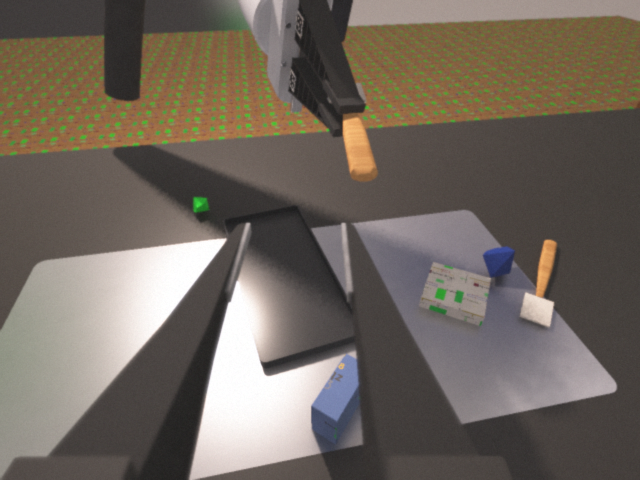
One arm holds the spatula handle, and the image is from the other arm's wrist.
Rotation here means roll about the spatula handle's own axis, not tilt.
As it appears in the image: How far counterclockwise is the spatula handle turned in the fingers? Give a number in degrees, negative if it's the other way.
11

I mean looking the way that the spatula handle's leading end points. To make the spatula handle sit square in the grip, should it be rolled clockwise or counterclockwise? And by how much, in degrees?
counterclockwise, 11°

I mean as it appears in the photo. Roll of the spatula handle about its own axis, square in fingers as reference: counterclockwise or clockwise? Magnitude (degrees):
counterclockwise, 11°
